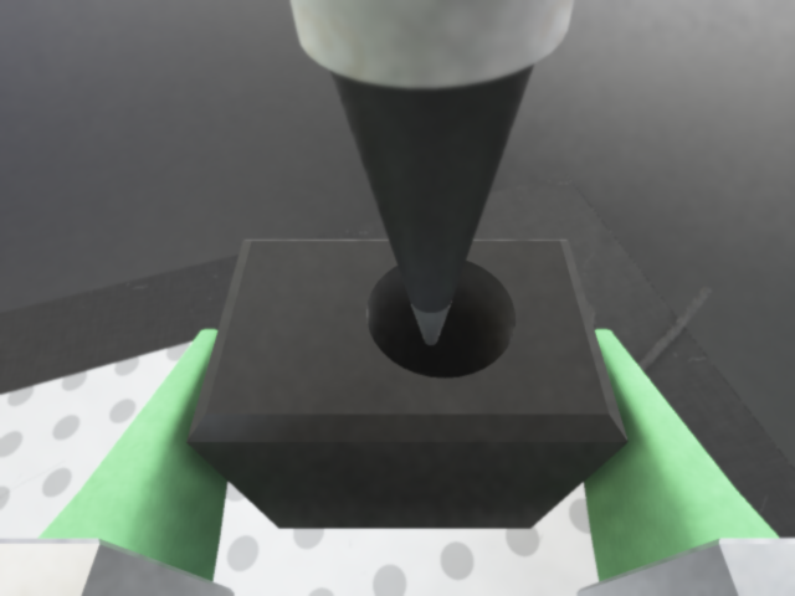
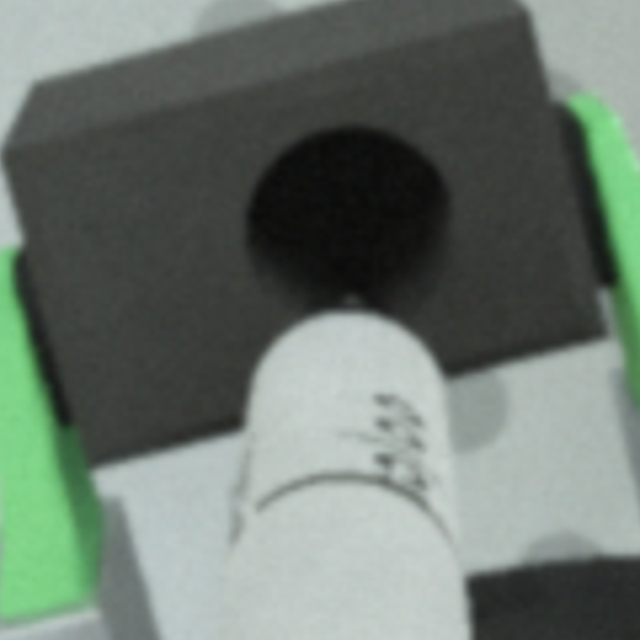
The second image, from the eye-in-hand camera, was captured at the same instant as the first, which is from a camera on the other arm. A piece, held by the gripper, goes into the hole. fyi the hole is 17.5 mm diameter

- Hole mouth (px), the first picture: (440, 310)
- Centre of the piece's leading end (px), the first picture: (430, 339)
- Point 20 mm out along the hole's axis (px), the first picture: (457, 173)
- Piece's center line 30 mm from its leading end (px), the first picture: (430, 53)
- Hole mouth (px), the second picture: (350, 231)
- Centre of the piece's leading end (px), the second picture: (350, 305)
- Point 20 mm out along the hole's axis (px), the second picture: (362, 281)
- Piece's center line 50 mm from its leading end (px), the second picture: (345, 483)
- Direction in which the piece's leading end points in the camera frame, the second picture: [0.10, -0.24, 0.97]
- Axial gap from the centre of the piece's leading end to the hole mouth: 2 mm
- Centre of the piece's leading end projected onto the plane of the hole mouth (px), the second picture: (349, 299)
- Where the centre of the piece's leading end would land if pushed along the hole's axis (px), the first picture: (429, 351)
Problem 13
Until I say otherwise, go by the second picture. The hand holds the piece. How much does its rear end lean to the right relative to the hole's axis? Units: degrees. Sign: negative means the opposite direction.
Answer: -3
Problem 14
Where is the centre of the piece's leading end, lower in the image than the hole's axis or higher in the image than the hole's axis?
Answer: Lower
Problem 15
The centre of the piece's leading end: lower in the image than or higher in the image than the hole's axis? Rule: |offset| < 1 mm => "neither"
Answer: Lower
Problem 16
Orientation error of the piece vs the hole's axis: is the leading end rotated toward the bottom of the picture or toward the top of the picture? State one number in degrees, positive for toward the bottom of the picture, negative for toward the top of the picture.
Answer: -1
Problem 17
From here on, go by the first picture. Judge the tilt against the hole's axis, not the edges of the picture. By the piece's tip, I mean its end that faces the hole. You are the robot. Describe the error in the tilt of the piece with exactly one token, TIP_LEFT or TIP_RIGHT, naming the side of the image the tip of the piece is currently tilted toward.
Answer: TIP_RIGHT
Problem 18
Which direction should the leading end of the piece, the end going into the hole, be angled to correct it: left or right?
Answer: left
